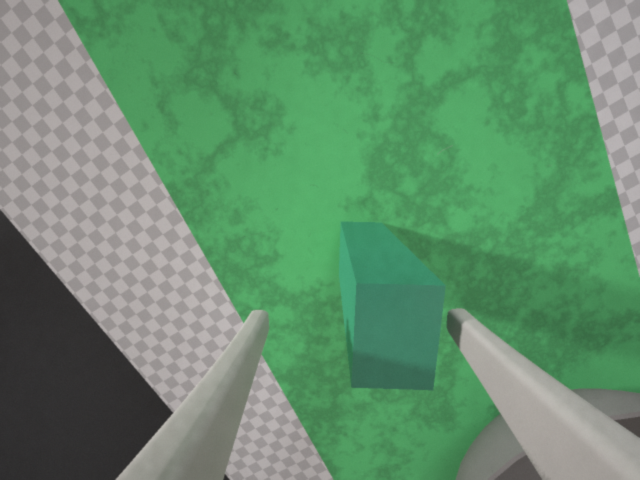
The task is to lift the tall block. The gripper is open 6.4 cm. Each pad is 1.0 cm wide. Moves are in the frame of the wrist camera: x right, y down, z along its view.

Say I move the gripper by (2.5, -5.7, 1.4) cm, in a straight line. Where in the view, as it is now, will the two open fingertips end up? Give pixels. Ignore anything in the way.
(336, 172) and (496, 169)

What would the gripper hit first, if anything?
Nothing
